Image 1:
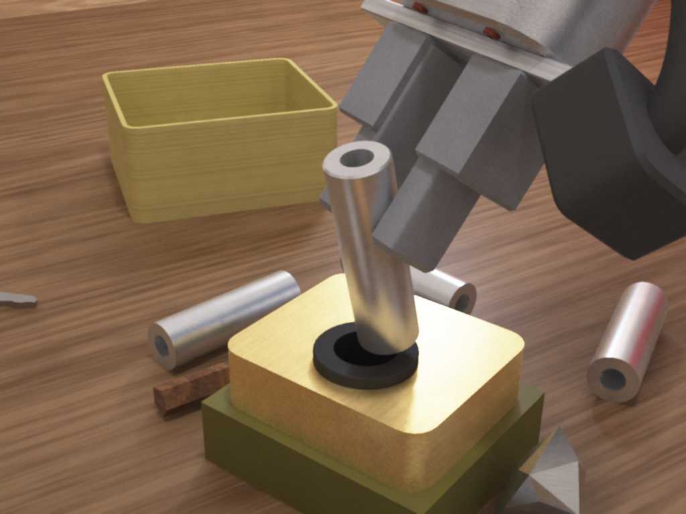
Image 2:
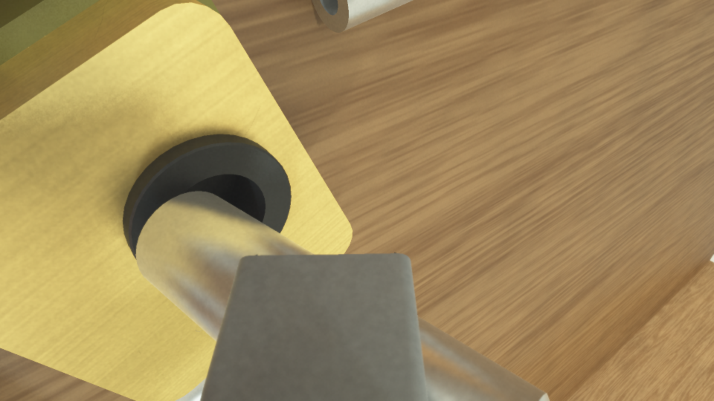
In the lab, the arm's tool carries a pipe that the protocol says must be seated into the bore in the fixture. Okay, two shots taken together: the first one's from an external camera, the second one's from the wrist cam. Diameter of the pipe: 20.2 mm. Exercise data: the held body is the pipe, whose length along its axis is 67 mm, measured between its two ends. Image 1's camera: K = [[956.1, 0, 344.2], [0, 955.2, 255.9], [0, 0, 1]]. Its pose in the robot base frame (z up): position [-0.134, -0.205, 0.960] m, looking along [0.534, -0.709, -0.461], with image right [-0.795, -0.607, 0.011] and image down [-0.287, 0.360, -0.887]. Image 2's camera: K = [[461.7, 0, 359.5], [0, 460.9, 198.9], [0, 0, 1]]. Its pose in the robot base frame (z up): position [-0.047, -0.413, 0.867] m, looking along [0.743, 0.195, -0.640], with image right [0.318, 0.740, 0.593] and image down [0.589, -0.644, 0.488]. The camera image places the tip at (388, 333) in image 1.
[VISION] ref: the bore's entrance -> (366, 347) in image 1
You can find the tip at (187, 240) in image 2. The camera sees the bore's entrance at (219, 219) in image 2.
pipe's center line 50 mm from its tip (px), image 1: (365, 206)
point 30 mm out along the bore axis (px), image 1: (368, 266)
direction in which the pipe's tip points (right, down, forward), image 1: [0.16, 0.80, 0.58]
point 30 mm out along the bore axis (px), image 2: (290, 312)
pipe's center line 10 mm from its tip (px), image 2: (218, 262)
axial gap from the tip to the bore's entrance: 3.9 mm
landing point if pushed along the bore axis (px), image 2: (181, 229)
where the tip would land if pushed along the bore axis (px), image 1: (388, 343)
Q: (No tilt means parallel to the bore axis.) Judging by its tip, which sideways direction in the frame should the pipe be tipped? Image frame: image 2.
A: Right
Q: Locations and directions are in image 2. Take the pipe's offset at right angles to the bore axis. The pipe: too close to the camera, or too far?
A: Too close
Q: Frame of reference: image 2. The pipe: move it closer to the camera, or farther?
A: Farther
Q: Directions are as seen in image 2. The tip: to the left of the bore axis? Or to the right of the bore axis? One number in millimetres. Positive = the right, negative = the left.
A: -7.2
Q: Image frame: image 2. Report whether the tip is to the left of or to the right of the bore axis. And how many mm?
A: left, 7.2 mm
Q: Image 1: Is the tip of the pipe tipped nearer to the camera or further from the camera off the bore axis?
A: further
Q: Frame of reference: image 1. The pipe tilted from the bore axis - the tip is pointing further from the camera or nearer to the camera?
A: further
